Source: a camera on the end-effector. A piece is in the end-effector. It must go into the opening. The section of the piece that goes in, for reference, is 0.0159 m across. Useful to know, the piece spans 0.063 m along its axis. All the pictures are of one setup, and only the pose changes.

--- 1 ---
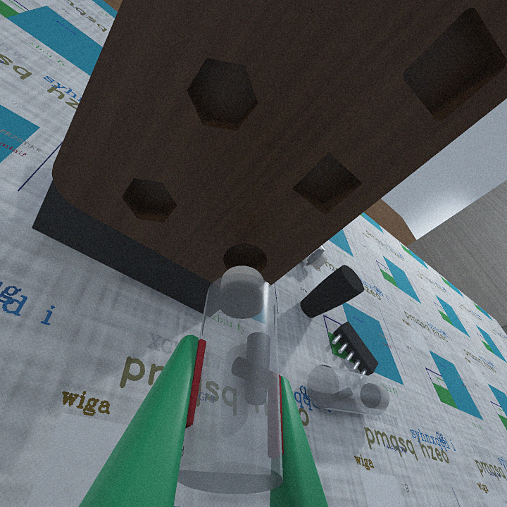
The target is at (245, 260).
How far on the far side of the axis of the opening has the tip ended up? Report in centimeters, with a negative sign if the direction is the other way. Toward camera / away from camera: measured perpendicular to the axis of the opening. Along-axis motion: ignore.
-0.2
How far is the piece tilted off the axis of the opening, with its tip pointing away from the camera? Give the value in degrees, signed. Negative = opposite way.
0
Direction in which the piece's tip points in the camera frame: [0.02, -0.65, 0.76]
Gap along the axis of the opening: 1.3 cm

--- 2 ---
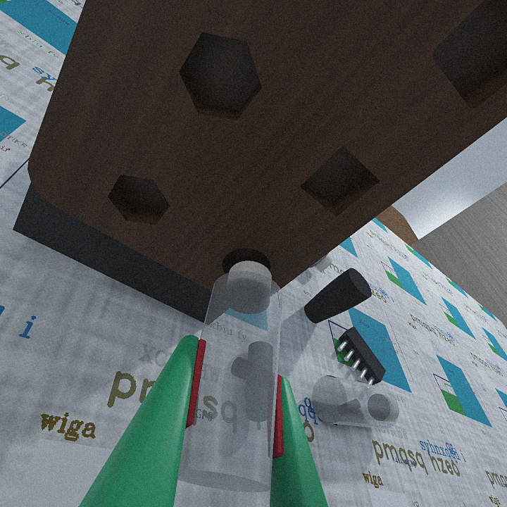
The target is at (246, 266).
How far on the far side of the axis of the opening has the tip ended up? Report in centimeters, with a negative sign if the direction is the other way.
0.1
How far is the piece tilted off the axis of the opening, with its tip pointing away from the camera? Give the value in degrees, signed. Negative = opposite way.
-6
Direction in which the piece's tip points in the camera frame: [0.11, -0.72, 0.69]
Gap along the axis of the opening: 0.3 cm

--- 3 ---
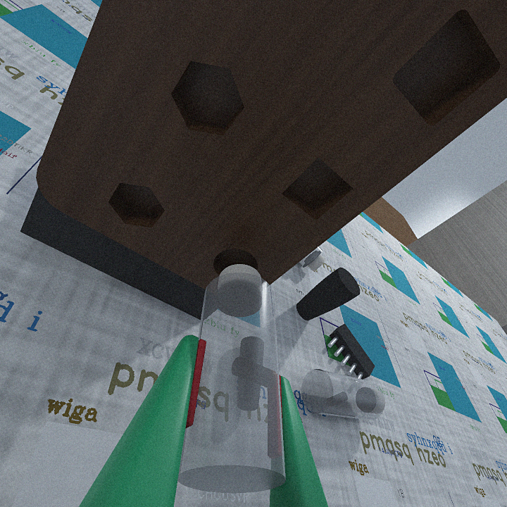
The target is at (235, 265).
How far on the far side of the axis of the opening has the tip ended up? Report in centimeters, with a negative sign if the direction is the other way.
-0.4
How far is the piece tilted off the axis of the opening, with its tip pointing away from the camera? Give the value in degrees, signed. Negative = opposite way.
-1
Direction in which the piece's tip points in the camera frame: [0.00, -0.67, 0.74]
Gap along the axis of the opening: 1.0 cm

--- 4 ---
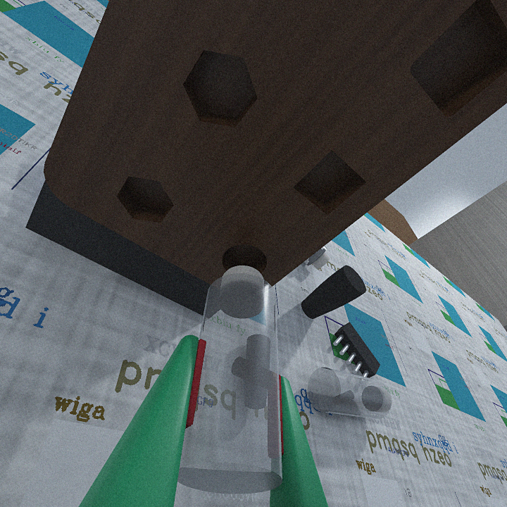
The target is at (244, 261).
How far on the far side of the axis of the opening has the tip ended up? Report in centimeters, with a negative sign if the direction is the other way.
0.0
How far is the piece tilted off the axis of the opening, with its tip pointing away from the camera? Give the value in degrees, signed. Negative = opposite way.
0
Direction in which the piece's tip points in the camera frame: [0.03, -0.65, 0.76]
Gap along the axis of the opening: 1.0 cm

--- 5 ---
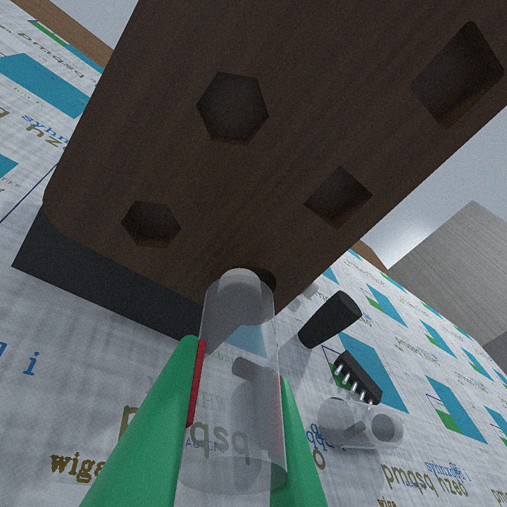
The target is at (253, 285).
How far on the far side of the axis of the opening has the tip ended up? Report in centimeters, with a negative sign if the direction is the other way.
-0.3
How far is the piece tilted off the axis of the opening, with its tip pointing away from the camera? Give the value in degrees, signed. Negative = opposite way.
-4
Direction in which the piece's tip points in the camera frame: [-0.01, -0.61, 0.79]
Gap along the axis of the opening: 0.1 cm

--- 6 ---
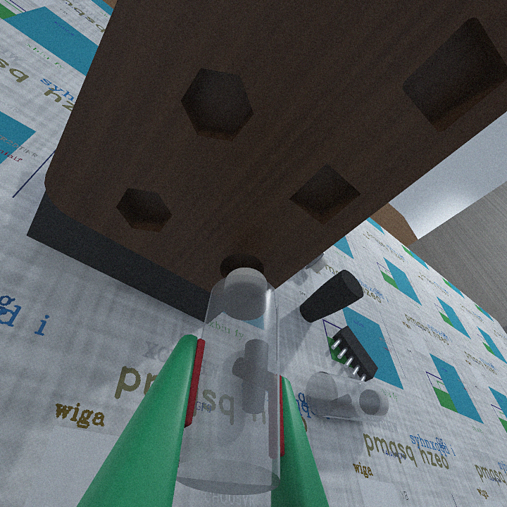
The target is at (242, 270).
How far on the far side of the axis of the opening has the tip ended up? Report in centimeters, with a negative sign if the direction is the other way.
-0.3
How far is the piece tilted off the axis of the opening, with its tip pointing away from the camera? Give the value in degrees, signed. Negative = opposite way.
1
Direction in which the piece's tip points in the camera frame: [0.06, -0.63, 0.77]
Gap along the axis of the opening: 0.9 cm

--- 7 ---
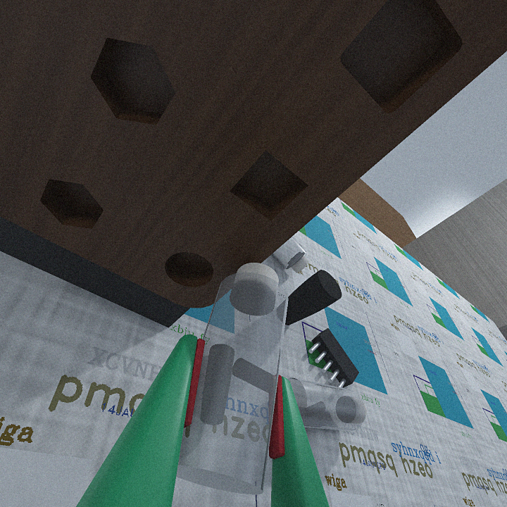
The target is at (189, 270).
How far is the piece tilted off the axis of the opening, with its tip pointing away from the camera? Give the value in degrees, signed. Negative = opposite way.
-6
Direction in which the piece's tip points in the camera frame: [0.18, -0.70, 0.69]
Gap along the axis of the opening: 0.1 cm
